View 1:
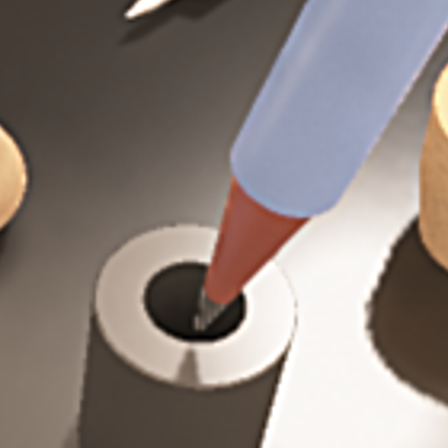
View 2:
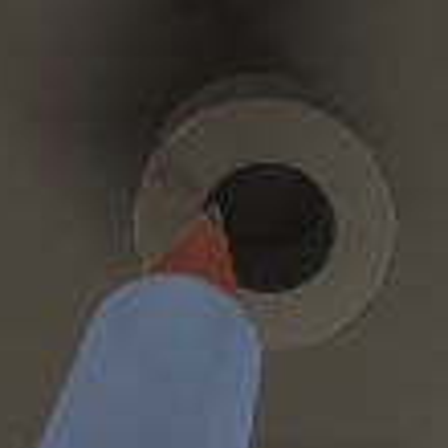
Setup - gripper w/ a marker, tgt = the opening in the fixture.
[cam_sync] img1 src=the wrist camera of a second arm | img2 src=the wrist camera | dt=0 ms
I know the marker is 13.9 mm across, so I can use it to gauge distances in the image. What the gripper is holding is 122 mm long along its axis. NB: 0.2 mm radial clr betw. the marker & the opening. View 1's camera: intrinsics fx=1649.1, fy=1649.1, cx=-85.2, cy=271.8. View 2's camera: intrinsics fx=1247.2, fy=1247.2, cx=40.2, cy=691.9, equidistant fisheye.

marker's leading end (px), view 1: [199, 325]
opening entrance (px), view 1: [195, 302]
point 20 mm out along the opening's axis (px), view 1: [214, 207]
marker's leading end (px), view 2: [213, 210]
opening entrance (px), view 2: [267, 228]
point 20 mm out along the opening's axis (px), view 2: [275, 272]
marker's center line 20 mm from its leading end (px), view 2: [191, 289]
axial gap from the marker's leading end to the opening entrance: 2.9 mm
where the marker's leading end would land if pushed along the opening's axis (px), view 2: [213, 205]
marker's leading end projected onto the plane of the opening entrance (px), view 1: [196, 338]
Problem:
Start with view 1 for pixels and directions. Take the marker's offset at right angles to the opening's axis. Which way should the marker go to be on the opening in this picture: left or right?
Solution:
left
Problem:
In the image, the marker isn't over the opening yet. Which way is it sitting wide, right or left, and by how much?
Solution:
Right, 1.2 mm
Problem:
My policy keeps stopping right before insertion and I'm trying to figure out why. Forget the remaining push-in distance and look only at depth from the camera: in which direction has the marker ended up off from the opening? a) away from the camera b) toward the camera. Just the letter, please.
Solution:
b
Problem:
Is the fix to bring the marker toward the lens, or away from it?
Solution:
Away from the lens, 6.1 mm.
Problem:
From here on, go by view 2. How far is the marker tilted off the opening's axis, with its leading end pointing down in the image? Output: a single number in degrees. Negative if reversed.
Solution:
-10
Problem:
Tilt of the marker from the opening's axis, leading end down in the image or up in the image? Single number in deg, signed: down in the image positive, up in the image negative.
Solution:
-10
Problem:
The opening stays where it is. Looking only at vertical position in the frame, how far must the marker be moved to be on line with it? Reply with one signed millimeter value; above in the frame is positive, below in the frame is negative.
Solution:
-2.1 mm
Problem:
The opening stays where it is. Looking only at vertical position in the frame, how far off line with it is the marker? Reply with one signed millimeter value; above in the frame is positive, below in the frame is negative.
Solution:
+2.1 mm
